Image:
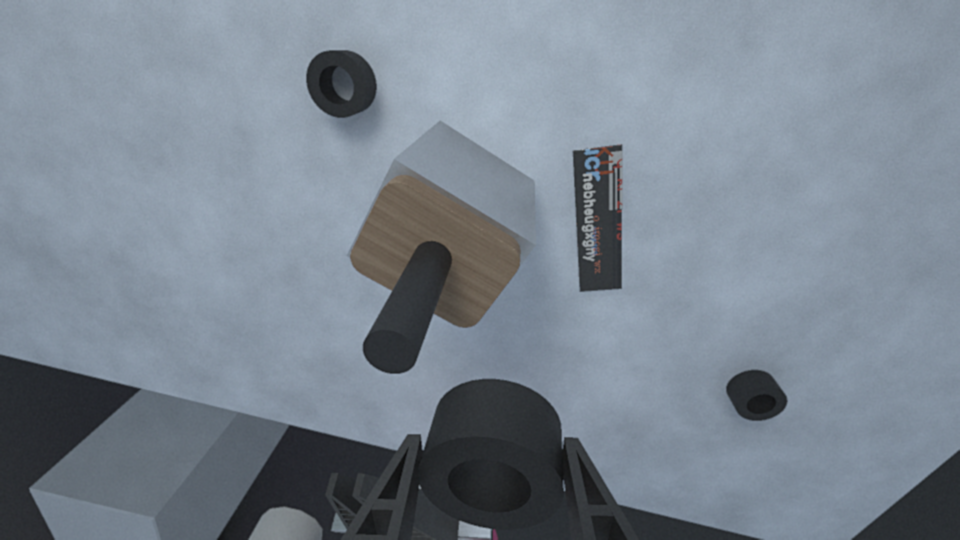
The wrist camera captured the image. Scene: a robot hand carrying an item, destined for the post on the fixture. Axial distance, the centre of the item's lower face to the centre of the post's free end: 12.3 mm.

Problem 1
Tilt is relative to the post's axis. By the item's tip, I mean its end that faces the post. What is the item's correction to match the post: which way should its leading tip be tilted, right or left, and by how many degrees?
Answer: Left, 1.7 degrees
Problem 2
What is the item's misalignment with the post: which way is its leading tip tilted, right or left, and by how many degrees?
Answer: Right, 1.7 degrees
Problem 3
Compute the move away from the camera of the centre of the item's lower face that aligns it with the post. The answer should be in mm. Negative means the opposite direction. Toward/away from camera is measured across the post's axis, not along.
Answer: -4
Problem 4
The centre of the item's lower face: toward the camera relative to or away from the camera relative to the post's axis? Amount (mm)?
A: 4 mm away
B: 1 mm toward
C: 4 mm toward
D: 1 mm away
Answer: A
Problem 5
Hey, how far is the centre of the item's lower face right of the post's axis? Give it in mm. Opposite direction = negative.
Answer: 33
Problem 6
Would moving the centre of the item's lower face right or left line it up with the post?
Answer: left
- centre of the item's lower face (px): (497, 425)
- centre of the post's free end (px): (389, 352)
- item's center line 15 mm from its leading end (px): (490, 477)
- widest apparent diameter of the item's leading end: 127 px
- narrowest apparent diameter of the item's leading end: 87 px
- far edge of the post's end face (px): (386, 373)
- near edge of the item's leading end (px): (514, 381)
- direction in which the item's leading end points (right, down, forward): [0.14, -0.49, 0.86]
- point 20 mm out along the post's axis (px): (365, 406)
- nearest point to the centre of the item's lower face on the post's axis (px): (375, 383)
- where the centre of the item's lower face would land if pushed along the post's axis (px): (500, 391)
